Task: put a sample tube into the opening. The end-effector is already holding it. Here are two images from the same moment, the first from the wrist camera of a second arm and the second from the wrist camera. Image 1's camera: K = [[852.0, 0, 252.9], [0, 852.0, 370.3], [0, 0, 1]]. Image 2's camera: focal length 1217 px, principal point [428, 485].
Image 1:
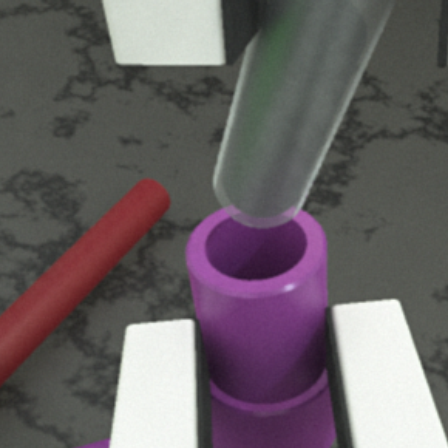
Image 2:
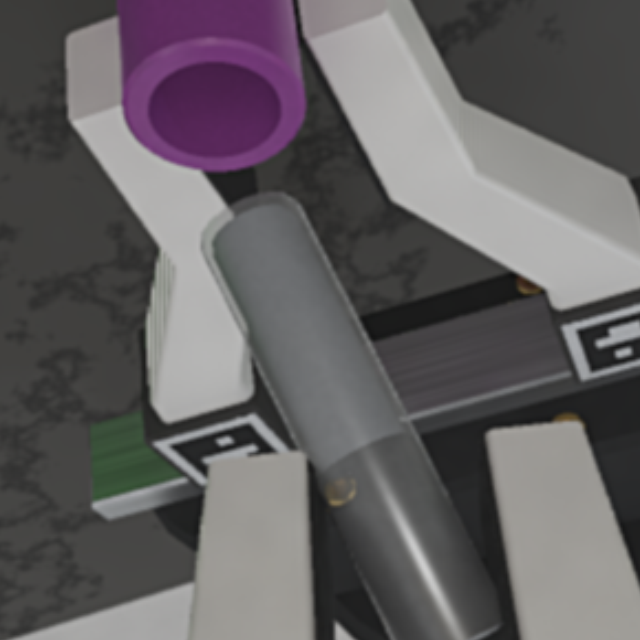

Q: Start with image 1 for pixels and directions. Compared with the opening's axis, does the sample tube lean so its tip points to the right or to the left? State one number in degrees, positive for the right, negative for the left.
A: -14
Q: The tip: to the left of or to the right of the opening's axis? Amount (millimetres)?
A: Right, 0.7 mm
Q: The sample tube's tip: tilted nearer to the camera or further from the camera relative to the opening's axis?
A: Further
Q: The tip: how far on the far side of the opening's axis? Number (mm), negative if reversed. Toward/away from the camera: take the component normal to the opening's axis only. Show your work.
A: Image 1: tip at [257, 191], opening at [255, 244]
Image 2: tip at [246, 220], opening at [215, 112]
Let g be the gap along the axis, d the offset away from image 1's camera, and s the offset to the right in image 1
s ≈ 0.7 mm
In image 1 it looks 5.2 mm out along the axis: 0.74 g + 0.67 d = 5.2
In image 2 it looks 8.9 mm out along the axis: 0.72 g - 0.65 d - 0.25 s = 8.9
Solving: g = 9.8 mm, d = -3.1 mm
Answer: -3.1
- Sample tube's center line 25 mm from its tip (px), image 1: [324, 4]
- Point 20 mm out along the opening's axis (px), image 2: [232, 301]
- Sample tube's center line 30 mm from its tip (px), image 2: [403, 533]
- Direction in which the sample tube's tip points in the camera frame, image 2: [-0.45, -0.88, 0.16]
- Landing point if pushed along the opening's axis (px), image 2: [238, 133]
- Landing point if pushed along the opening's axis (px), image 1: [264, 263]
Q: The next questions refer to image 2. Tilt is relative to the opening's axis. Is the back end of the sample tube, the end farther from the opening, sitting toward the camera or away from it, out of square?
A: Away from it
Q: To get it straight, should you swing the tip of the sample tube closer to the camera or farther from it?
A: farther
